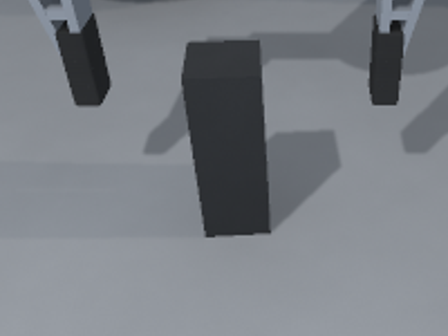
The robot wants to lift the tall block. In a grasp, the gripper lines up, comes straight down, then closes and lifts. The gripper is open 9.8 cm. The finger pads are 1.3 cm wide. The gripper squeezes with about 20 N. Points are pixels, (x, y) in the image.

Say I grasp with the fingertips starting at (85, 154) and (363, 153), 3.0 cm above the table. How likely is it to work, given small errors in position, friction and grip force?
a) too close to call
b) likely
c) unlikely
b
